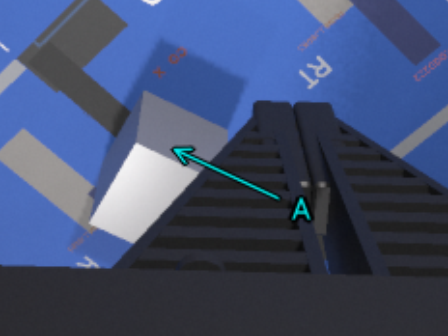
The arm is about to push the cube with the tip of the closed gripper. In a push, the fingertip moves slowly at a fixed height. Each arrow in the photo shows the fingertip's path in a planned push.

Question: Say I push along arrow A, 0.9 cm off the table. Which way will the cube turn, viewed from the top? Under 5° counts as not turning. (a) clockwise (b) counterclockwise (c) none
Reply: b

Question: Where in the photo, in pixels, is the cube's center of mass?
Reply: (161, 174)

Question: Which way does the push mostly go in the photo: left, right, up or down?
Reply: left

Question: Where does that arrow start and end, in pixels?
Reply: From (278, 198) to (174, 149)
